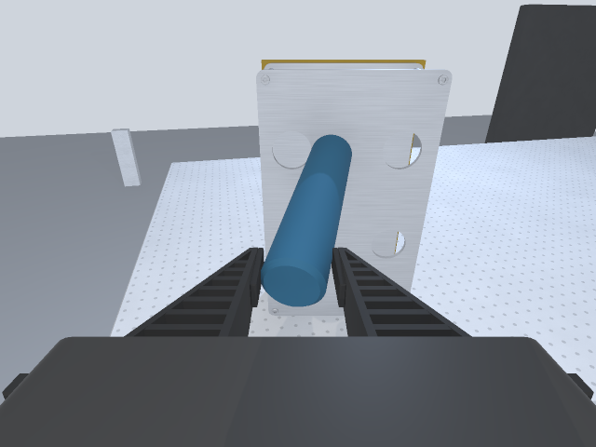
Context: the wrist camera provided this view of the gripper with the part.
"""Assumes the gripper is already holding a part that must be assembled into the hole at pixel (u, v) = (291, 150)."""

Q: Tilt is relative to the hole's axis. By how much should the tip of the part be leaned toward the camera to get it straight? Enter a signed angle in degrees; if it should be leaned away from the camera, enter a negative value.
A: -6.8°
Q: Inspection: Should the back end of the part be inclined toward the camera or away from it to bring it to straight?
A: The back end should be inclined 6.8° toward the camera.
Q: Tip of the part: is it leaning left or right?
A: Right.
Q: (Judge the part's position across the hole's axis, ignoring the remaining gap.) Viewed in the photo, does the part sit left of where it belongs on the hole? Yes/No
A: No
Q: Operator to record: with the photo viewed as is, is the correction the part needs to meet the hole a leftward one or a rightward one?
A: Leftward
